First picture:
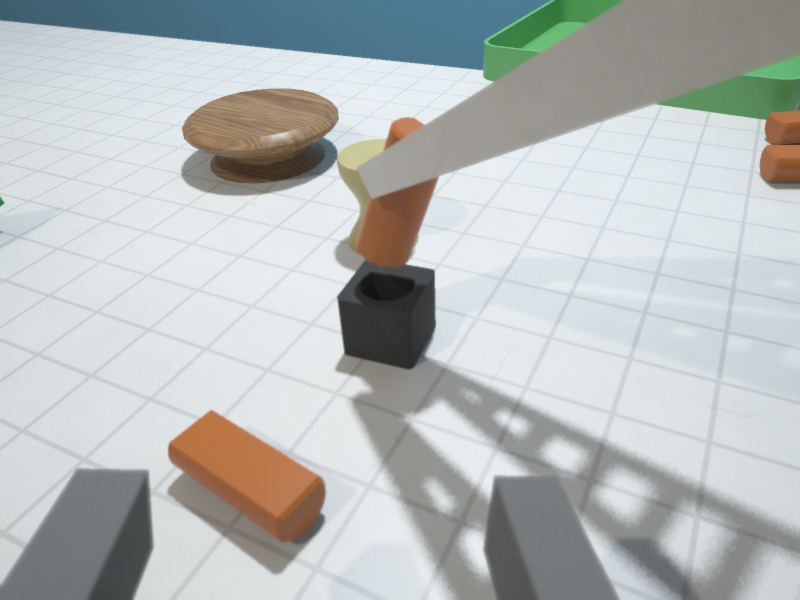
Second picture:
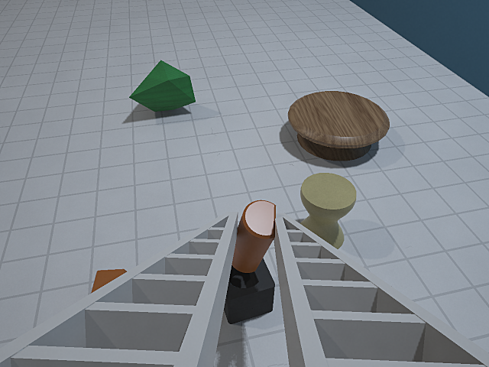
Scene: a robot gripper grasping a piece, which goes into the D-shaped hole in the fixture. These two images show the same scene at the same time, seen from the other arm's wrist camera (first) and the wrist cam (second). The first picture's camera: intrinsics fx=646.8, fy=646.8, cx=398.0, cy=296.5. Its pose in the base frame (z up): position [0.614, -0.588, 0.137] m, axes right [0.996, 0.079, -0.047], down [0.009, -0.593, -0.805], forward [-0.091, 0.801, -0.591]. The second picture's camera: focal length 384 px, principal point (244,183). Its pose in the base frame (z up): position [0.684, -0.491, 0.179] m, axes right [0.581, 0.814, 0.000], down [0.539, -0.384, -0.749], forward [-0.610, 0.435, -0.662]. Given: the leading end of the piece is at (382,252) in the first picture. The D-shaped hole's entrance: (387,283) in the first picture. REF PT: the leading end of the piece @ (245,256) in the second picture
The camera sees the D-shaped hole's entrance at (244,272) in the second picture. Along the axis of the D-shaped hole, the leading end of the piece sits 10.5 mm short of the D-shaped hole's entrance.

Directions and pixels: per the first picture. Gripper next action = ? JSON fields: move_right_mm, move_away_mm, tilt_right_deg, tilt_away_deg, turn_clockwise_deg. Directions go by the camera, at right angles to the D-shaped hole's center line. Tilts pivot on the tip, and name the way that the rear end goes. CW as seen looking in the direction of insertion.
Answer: {"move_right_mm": 0.8, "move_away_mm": -1.9, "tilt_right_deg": -19, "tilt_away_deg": 4, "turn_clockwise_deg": -21}
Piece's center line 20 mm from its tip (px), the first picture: (400,196)
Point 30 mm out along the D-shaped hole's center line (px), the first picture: (380,196)
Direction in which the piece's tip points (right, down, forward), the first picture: [-0.28, 0.75, 0.60]
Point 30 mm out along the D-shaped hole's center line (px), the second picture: (244,232)
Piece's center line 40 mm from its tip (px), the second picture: (263,218)
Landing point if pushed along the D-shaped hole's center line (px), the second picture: (245,269)
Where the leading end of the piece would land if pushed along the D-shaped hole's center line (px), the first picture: (384,280)
